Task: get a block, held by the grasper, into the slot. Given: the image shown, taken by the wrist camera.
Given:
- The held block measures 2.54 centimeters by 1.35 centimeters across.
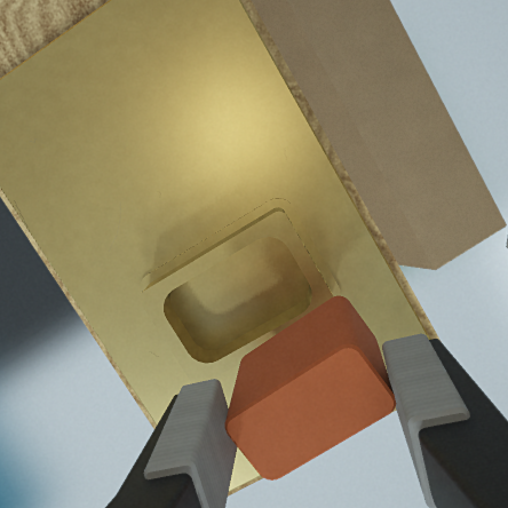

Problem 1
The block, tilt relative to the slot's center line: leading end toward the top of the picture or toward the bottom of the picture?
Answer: Up
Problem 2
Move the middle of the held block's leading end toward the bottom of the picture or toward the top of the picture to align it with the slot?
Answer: Up
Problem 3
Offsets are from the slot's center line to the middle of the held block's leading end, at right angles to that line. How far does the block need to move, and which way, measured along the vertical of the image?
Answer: 8 mm toward the top
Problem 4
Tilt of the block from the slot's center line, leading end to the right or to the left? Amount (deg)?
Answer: Right, 3°
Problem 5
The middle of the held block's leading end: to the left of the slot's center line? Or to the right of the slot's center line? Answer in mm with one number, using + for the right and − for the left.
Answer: 15
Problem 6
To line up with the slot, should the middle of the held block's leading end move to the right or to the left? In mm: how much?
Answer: Left, 15 mm
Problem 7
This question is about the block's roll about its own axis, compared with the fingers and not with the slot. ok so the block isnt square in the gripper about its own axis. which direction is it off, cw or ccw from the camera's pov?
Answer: ccw
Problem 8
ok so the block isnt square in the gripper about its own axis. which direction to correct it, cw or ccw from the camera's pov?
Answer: cw
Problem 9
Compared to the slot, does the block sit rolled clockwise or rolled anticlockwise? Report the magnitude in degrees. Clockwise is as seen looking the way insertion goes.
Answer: Anticlockwise, 6°
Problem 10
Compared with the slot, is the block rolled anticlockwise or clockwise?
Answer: Anticlockwise
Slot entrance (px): (236, 301)
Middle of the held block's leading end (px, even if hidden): (307, 353)
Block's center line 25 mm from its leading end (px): (308, 407)
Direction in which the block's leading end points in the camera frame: [0.14, -0.30, 0.94]
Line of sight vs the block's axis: 20°
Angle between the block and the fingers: 0°
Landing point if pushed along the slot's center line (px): (303, 337)
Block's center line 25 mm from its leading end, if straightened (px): (316, 398)
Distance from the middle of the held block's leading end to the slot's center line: 16 mm
